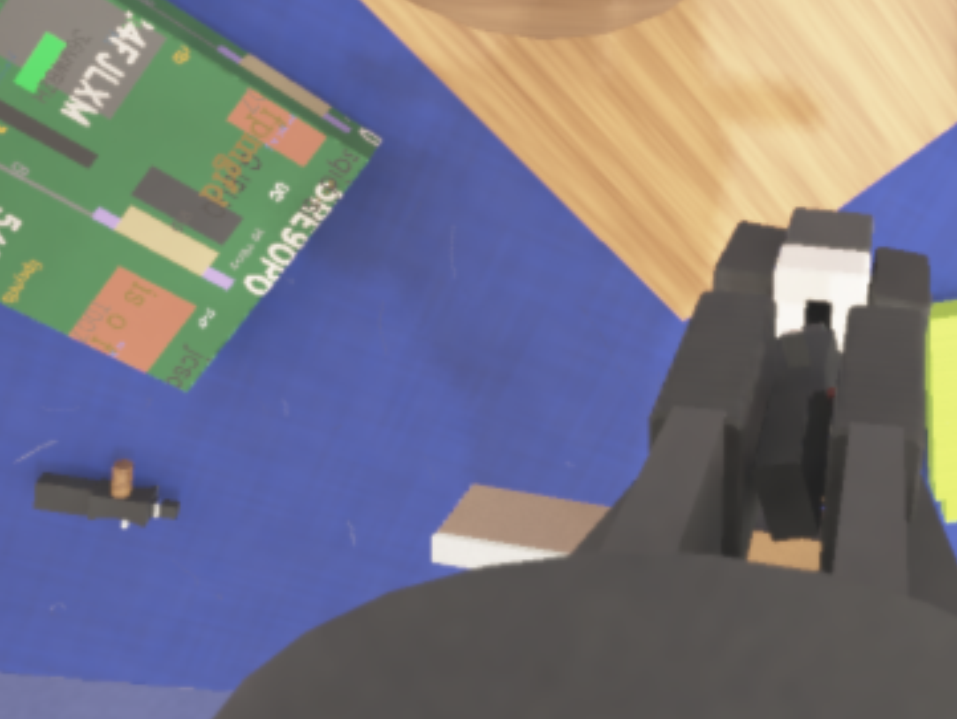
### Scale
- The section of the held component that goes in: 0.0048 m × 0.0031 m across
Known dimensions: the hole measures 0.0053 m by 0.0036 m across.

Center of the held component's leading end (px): [816, 338]
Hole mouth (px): [818, 317]
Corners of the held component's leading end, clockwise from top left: [800, 325], [823, 321], [831, 352], [808, 355]
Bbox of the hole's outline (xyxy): [804, 300, 831, 335]
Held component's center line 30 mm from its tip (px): [790, 478]
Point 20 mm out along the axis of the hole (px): [803, 394]
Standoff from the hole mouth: 10.1 mm
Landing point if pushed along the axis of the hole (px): [822, 303]
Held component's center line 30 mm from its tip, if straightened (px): [790, 478]
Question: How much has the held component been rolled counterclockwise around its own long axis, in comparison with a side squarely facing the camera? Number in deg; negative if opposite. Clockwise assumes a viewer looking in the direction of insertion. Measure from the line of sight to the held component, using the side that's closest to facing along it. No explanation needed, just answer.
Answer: 21
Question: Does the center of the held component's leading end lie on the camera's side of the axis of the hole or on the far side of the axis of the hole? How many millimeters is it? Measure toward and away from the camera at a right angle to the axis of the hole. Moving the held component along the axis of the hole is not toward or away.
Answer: Camera's side, 2.4 mm
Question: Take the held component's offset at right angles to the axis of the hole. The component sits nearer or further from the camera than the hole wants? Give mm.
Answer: Nearer, 2.4 mm.
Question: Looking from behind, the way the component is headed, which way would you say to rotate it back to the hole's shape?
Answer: Clockwise.
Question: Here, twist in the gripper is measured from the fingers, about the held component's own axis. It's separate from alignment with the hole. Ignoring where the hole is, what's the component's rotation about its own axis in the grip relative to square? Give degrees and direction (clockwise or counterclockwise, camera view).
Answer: 15° counterclockwise
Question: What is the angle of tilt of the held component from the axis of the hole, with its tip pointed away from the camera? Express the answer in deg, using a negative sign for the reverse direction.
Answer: 0
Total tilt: 0°
